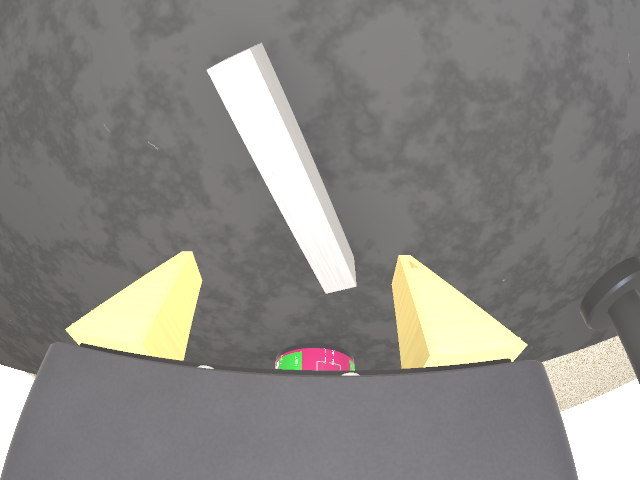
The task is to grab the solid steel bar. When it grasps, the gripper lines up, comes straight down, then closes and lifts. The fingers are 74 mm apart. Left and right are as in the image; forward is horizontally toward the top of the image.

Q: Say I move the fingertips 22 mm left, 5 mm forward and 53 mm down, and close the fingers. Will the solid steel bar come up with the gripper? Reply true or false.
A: true

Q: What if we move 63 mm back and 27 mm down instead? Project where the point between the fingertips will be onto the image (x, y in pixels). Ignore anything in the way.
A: (303, 312)

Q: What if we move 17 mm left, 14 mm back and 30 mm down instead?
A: (263, 242)

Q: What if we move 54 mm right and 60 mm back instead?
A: (407, 350)

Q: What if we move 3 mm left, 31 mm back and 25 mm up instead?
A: (287, 370)

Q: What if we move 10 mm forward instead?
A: (291, 248)

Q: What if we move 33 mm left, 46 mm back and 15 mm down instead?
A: (236, 309)

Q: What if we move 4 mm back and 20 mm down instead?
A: (297, 240)

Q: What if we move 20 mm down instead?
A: (297, 234)
